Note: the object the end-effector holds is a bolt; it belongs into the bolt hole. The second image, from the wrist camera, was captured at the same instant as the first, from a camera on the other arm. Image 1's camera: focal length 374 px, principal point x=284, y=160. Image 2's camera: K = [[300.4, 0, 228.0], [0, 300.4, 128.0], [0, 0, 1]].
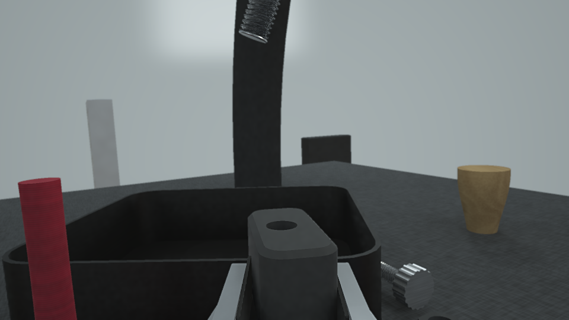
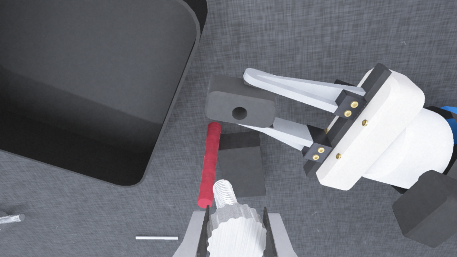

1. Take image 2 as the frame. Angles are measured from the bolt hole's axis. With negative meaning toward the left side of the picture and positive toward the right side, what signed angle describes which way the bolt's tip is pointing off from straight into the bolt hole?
-10.6°
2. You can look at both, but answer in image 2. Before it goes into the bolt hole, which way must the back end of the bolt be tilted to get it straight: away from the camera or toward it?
The back end must be tilted 18.5° away from the camera.
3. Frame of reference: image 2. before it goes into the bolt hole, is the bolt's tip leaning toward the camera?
no
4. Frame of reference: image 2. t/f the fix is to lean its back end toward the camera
false
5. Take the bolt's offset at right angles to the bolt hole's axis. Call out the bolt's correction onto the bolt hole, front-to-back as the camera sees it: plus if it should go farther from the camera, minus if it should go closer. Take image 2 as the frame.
-6 mm
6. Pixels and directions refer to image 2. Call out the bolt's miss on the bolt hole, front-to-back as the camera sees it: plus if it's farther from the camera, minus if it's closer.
+6 mm
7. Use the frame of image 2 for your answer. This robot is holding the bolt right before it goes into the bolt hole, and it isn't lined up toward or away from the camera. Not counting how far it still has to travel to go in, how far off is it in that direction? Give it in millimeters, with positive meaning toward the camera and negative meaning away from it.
-6 mm
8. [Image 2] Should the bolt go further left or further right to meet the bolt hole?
right
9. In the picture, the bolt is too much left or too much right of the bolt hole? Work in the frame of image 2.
Too much left
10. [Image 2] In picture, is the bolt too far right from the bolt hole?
No
